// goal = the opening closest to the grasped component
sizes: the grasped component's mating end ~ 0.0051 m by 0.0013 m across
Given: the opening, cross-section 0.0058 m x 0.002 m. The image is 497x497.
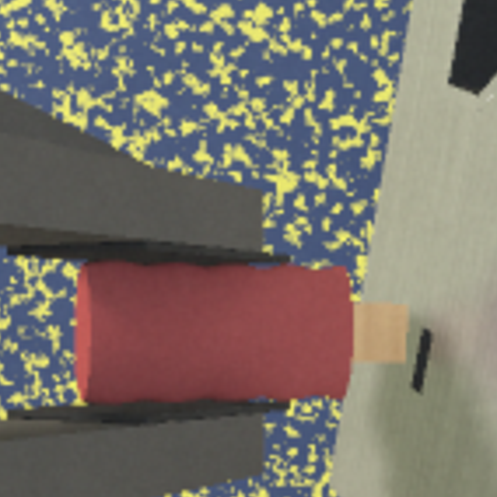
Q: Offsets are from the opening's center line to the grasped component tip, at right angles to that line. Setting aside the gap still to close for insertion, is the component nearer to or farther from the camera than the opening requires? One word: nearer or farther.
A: farther

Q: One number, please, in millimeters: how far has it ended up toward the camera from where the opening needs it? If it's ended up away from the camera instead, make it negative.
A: -1.2 mm

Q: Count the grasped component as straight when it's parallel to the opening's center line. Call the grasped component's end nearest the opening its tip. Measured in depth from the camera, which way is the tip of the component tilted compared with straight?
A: Away from the camera

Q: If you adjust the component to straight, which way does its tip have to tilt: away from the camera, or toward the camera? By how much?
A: Toward the camera, 7 degrees

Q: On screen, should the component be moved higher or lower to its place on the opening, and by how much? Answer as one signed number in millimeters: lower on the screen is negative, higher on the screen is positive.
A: -2.4 mm

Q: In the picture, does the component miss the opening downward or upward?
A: It misses upward in the picture.
